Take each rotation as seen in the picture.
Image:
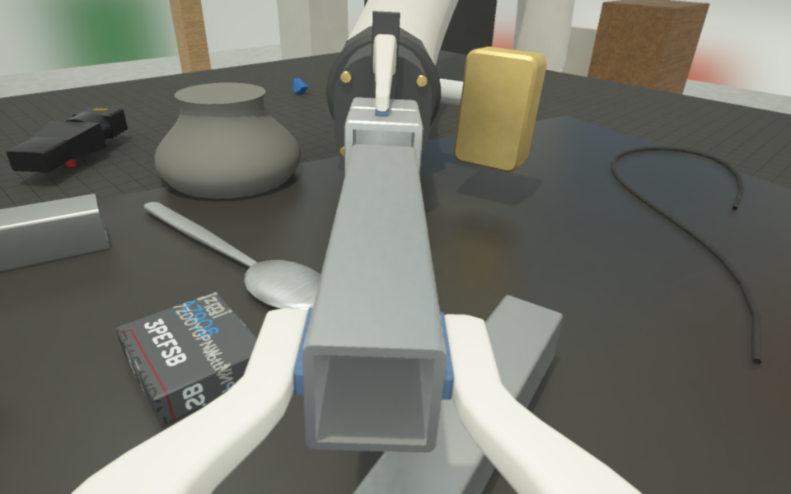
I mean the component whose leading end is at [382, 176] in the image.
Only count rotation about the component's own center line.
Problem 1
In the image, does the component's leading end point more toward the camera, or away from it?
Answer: away
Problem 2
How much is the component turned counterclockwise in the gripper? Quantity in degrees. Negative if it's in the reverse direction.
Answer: 0
